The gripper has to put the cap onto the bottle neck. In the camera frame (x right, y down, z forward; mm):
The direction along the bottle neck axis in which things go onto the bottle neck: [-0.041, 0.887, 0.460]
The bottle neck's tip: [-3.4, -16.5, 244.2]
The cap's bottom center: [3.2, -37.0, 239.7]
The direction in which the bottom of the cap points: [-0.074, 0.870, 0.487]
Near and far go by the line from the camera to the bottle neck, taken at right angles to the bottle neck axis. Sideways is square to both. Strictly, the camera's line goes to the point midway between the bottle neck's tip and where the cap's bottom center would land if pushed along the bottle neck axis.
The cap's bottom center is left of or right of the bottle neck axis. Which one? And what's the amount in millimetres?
5.7 mm right

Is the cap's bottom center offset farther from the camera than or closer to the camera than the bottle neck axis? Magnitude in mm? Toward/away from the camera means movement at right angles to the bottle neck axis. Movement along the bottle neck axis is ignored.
5.5 mm farther

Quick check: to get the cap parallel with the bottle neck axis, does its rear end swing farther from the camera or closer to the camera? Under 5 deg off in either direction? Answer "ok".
ok

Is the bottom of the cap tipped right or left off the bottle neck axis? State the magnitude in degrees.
1.9 deg left
